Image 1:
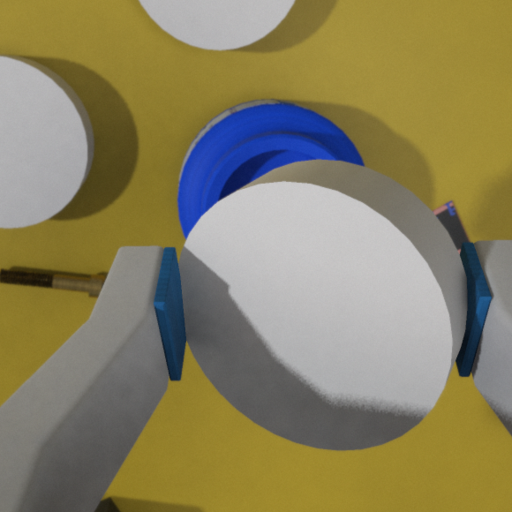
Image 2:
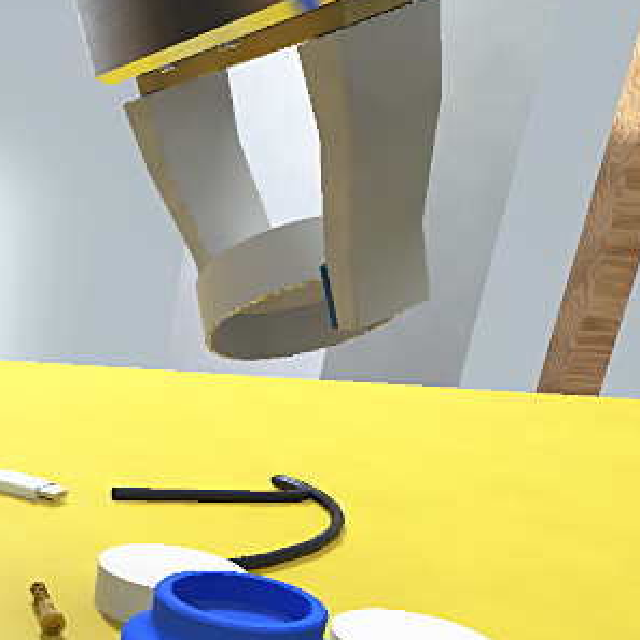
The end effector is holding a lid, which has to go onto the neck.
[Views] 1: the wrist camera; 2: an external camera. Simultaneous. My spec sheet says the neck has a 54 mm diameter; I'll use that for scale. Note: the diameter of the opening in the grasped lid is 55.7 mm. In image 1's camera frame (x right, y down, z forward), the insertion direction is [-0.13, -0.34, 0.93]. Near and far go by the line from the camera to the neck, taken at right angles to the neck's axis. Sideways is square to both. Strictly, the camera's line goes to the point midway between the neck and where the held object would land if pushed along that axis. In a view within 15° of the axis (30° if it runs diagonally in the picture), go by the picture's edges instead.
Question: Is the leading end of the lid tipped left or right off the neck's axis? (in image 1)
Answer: right
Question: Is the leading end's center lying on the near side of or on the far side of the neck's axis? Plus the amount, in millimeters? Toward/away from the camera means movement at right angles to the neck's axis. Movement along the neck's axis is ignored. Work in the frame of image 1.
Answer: near side, 3 mm
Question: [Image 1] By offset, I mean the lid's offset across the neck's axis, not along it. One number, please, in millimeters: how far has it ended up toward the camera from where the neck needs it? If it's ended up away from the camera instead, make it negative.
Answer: +3 mm
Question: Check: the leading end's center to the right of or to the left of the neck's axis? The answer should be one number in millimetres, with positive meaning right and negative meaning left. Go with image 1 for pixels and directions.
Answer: 2
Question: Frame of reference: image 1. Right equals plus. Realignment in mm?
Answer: -2 mm
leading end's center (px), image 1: (332, 291)
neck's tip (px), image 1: (281, 215)
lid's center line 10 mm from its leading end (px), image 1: (314, 311)
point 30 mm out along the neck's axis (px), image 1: (295, 240)
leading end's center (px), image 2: (308, 320)
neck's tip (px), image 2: (241, 597)
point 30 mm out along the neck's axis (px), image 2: (260, 503)
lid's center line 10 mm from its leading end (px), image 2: (302, 286)
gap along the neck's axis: 83 mm
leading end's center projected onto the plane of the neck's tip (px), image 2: (252, 597)
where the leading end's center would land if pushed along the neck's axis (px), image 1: (282, 204)
